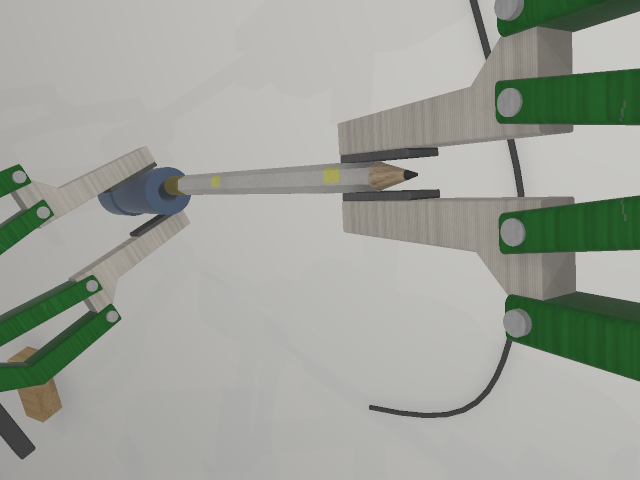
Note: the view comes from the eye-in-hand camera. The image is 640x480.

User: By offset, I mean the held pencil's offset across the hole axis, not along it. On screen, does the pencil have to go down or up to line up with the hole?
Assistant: Down

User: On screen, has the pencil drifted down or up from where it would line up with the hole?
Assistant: Up

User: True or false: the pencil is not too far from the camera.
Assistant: True

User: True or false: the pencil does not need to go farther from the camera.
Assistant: False

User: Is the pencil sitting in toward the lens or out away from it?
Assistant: in
